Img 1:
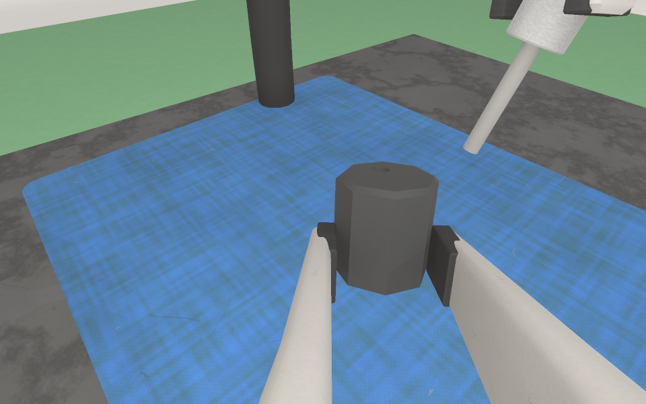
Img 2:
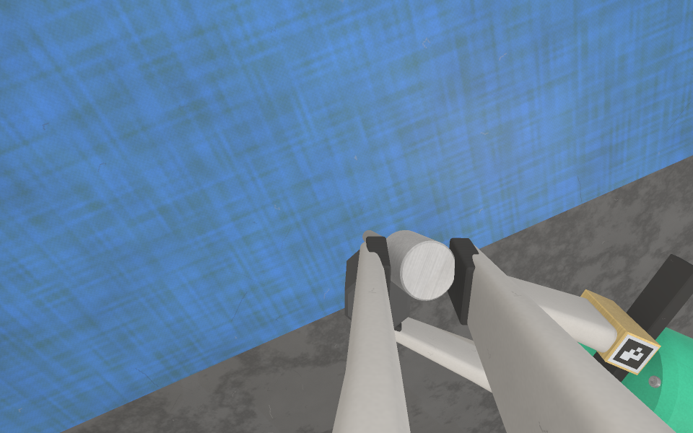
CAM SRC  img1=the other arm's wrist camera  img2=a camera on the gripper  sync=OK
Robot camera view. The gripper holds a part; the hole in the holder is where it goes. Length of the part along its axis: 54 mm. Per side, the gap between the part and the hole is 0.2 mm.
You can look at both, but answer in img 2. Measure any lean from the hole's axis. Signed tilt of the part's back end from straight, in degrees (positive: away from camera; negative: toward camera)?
-11°
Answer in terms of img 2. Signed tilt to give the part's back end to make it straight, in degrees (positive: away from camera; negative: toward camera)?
+11°
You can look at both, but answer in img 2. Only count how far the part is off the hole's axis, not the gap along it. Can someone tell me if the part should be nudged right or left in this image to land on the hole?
It should be nudged left.
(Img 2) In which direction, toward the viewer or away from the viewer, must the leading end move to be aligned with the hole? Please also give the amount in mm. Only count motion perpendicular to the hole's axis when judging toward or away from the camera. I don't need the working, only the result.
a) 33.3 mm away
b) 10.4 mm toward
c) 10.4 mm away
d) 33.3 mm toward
a
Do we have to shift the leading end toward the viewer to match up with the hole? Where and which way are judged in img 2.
No
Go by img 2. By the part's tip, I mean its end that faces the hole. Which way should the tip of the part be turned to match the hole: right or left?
Right
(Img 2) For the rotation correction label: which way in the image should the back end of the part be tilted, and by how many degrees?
Left, 17°
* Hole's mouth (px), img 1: (380, 169)
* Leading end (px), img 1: (470, 149)
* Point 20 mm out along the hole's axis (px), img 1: (386, 103)
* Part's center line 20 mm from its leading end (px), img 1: (503, 94)
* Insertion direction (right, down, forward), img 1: [-0.02, 0.92, 0.39]
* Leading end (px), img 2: (368, 236)
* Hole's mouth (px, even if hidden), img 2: (365, 304)
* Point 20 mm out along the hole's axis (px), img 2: (365, 331)
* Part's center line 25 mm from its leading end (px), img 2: (391, 249)
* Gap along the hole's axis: 3.8 mm
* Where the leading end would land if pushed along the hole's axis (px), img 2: (368, 232)
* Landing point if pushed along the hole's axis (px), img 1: (468, 160)
